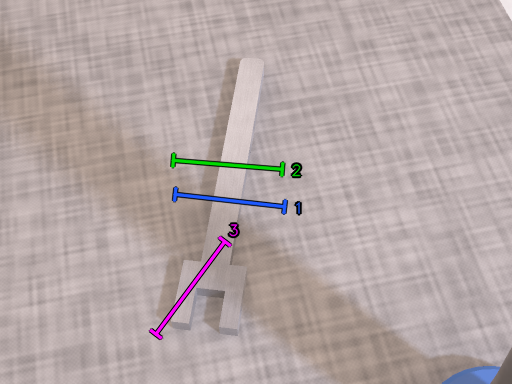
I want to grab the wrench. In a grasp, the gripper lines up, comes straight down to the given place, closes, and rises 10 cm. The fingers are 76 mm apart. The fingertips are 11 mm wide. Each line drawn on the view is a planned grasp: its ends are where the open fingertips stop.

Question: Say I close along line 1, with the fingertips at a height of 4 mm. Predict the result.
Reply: It's held firmly, and lifts cleanly.
